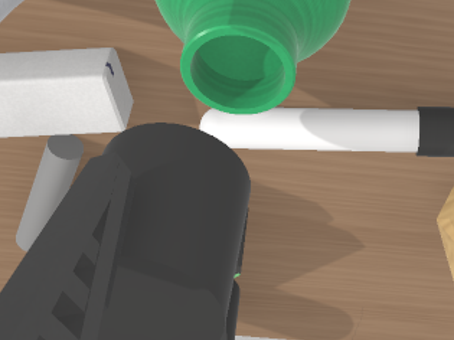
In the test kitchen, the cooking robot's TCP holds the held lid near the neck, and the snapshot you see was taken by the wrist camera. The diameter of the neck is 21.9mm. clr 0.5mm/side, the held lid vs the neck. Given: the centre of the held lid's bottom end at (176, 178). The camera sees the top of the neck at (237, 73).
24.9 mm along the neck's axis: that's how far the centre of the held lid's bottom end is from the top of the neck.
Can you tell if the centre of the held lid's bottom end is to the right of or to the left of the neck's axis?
left
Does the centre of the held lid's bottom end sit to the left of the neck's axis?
yes
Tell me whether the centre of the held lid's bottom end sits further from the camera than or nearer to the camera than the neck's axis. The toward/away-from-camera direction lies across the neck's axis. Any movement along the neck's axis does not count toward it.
further
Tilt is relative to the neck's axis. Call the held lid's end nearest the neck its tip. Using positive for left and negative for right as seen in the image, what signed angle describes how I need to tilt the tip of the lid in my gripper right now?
3.1°
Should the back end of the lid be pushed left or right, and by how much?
Right, 3.1°
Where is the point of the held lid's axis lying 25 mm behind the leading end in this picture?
(142, 295)
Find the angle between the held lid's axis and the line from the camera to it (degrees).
46.4°
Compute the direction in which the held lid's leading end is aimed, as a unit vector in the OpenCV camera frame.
[0.06, -0.70, 0.71]
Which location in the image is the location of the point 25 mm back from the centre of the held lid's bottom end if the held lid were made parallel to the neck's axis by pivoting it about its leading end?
(151, 300)
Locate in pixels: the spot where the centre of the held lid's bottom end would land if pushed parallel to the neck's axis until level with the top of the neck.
(195, 84)
